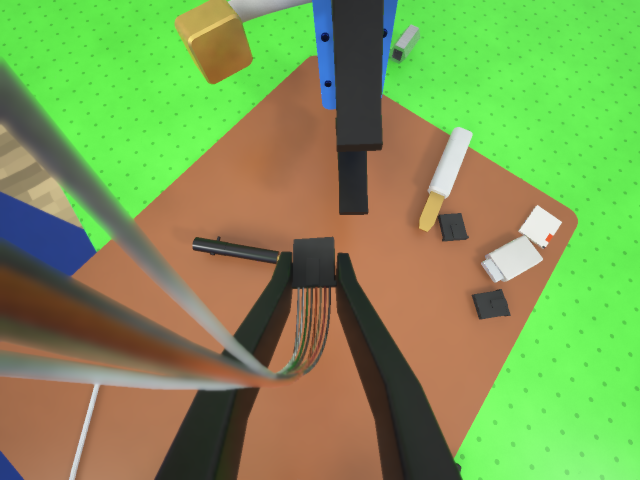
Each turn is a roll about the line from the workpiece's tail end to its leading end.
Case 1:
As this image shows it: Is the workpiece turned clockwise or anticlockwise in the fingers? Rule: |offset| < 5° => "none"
anticlockwise

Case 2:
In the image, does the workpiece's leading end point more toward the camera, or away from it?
away

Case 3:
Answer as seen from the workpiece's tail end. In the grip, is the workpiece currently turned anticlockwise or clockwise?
anticlockwise
